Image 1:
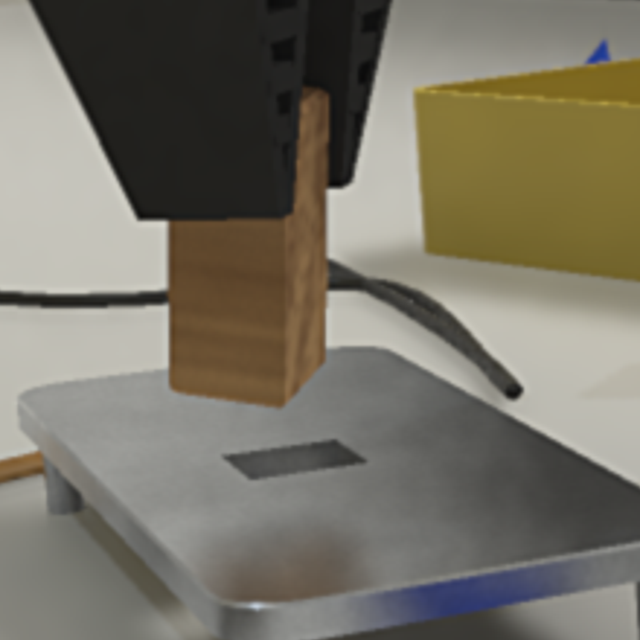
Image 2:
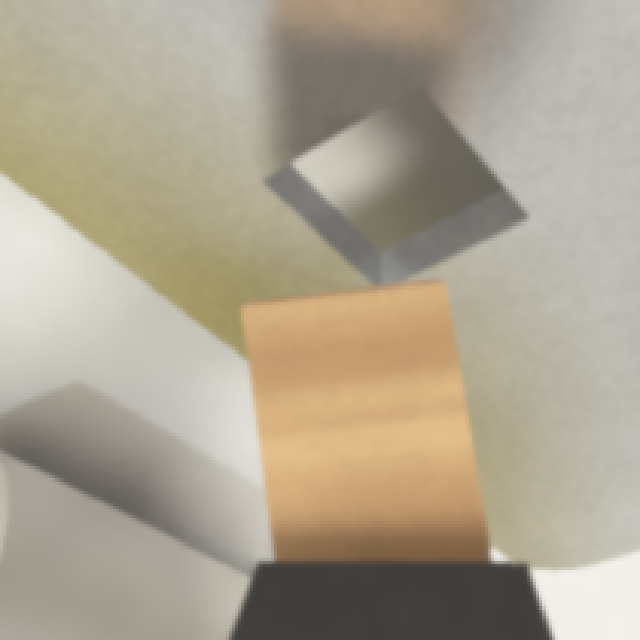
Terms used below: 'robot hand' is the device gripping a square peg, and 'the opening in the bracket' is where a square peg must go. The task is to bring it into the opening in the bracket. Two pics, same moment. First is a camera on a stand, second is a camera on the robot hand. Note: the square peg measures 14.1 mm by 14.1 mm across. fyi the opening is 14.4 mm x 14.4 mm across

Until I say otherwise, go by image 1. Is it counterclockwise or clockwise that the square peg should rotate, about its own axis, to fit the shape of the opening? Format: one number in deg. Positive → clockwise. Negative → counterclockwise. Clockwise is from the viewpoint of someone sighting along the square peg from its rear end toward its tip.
-36

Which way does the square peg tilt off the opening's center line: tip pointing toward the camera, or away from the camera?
Away

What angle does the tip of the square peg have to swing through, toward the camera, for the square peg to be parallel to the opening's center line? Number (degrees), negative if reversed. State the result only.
+13

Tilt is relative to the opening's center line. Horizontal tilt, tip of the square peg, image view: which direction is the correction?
Right

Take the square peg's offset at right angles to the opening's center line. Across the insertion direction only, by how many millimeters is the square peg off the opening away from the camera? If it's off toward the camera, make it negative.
-1.0 mm

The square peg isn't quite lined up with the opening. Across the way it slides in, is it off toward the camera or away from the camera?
toward

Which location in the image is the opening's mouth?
(294, 459)

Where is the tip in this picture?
(249, 380)

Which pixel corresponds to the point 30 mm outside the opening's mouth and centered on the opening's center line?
(274, 215)

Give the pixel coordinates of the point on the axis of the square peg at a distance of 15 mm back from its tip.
(248, 264)

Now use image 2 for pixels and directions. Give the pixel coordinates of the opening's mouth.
(398, 199)

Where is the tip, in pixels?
(346, 335)

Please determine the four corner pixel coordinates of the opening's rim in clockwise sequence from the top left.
(261, 180), (421, 85), (530, 217), (380, 292)

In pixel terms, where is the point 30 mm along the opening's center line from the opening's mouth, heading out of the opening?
(394, 553)

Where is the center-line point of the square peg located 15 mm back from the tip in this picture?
(375, 527)

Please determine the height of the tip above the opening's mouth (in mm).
10.4 mm

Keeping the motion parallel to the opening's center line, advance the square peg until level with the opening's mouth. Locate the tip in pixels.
(349, 225)

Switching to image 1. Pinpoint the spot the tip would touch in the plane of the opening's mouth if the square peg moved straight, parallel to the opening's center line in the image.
(256, 464)

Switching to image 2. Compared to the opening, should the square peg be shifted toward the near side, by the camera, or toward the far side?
Toward the near side, 2.8 mm.

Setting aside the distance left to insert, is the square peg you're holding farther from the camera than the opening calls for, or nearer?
Farther
